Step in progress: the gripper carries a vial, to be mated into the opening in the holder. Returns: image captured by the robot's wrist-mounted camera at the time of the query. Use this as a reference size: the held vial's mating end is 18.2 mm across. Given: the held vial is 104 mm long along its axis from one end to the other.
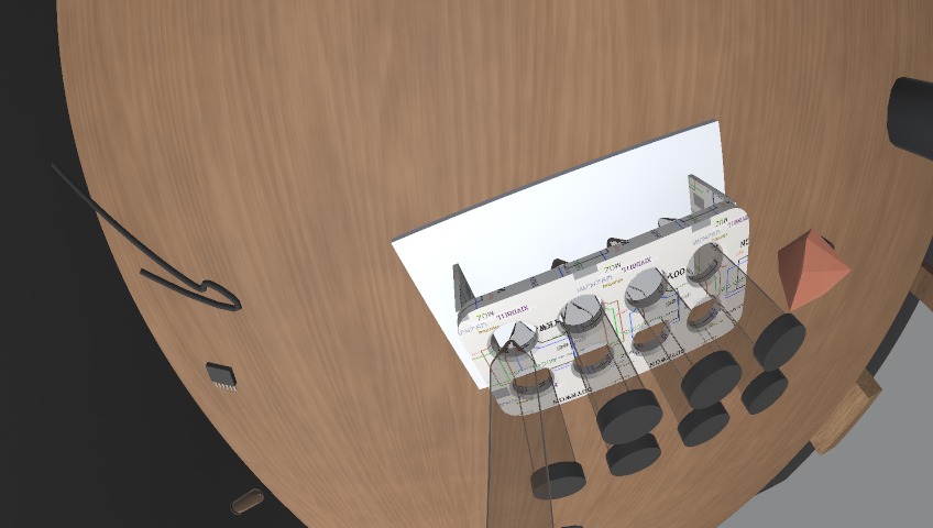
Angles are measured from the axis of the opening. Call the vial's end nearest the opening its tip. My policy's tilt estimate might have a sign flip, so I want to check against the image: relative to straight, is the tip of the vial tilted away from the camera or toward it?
The tip is tilted away from the camera.
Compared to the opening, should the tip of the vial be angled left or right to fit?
Left.
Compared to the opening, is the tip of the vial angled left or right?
Right.
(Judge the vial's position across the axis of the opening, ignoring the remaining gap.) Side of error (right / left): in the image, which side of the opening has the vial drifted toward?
Left
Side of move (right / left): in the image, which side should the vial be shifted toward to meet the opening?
Right
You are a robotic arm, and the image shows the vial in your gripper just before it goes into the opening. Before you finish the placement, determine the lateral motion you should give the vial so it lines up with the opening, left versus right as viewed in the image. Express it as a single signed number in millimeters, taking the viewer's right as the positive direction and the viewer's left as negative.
+2.0 mm
